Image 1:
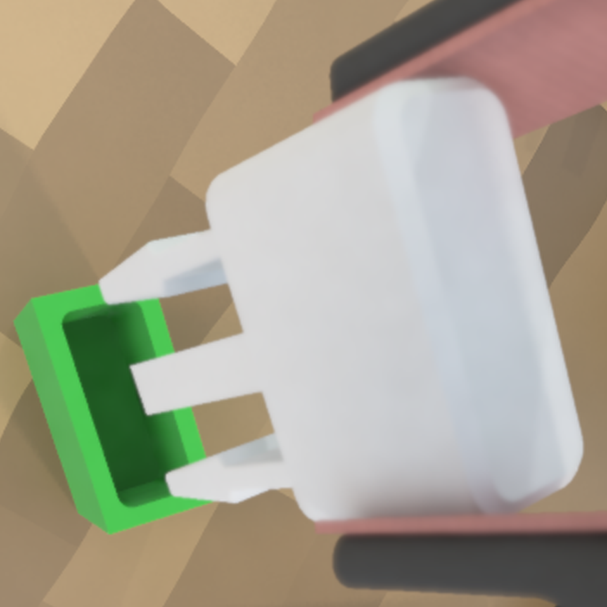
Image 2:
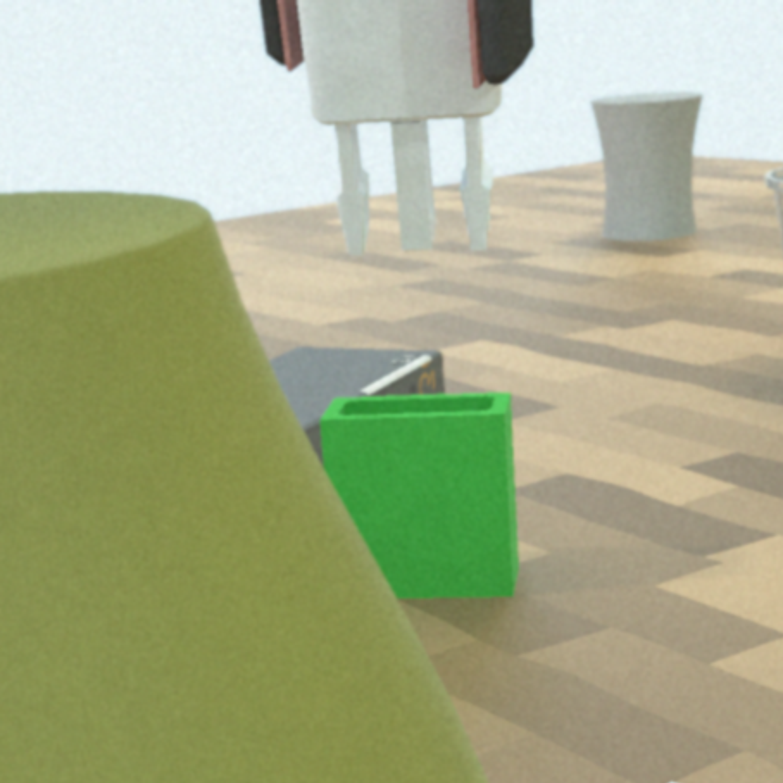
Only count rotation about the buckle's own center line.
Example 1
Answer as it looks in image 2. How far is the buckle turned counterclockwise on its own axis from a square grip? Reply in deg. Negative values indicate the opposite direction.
21
